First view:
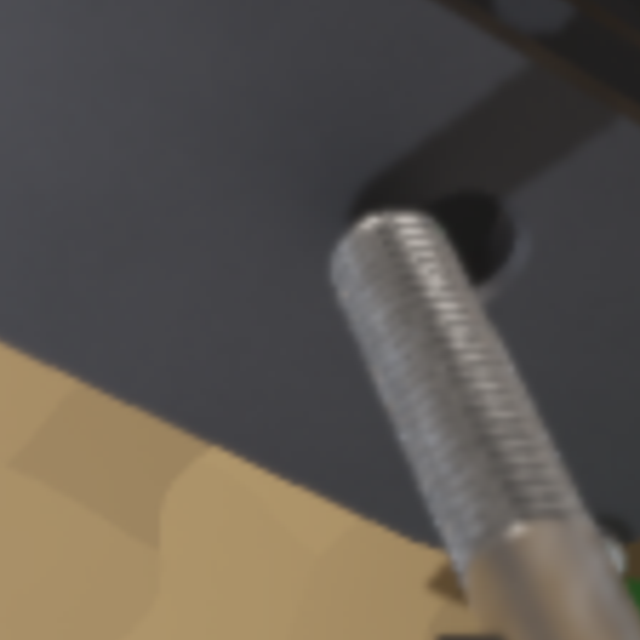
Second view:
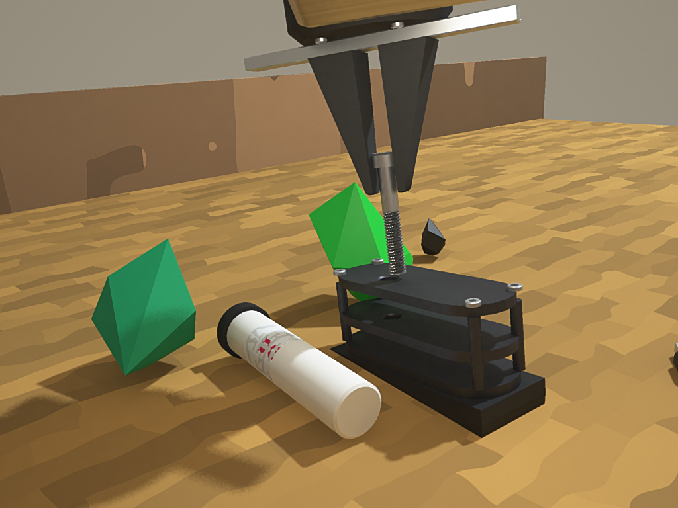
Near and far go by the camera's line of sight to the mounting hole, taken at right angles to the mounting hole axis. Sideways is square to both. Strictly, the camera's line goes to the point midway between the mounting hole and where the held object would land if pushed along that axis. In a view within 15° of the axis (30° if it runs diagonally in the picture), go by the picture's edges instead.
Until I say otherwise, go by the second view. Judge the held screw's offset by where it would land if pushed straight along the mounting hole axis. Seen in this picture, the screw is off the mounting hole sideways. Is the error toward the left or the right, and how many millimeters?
Toward the right, 4.8 mm
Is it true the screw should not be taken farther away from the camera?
No
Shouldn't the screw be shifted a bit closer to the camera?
No
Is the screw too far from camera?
No
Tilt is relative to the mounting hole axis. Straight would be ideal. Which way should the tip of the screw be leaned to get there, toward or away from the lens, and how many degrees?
Away from the lens, 2°
